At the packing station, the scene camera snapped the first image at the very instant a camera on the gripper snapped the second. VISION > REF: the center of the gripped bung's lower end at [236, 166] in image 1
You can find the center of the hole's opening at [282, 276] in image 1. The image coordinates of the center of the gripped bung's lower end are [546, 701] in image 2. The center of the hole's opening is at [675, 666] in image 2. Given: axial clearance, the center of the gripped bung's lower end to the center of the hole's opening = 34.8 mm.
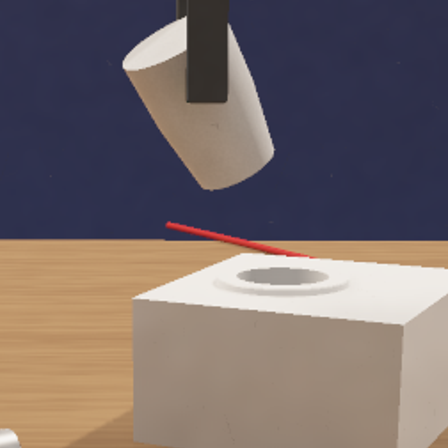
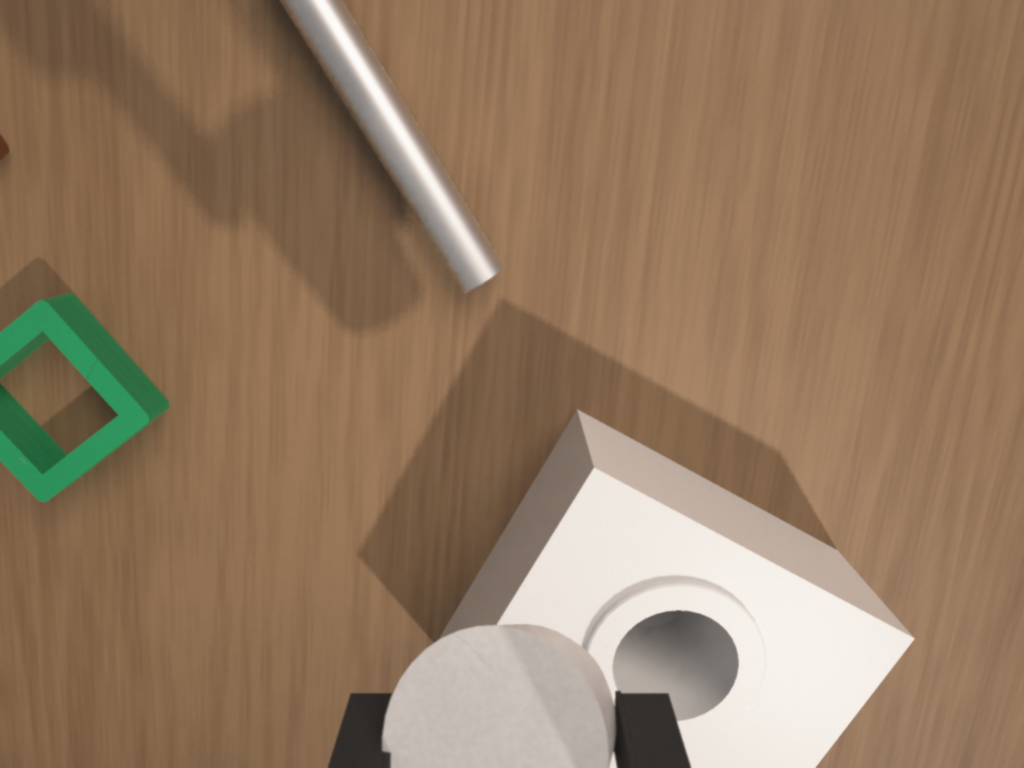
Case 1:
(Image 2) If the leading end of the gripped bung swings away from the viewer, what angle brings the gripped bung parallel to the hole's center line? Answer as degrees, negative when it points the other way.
-30
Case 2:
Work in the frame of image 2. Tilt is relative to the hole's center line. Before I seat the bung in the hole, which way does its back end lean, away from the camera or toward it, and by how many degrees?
Toward the camera, by 30 degrees.
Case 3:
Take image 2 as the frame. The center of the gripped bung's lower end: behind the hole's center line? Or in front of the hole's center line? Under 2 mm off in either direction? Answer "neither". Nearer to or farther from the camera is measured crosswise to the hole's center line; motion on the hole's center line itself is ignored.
In front
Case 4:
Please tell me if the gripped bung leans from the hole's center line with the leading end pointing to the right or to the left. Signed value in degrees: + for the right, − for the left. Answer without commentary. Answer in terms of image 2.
7
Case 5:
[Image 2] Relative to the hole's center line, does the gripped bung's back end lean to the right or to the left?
Left
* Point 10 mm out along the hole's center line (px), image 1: [283, 241]
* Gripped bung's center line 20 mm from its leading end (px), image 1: [203, 100]
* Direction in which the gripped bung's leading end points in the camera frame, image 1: [0.46, 0.76, 0.47]
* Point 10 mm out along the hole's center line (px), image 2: [685, 696]
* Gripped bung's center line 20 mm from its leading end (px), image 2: [521, 721]
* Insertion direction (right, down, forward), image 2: [0.00, -0.25, 0.97]
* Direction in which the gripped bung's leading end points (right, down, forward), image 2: [0.22, 0.23, 0.95]
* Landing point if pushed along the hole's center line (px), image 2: [538, 594]
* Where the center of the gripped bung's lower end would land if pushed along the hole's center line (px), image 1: [234, 297]
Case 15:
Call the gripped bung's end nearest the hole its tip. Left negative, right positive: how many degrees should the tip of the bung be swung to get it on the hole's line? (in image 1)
-25°
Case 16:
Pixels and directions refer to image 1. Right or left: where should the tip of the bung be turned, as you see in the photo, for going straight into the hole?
left
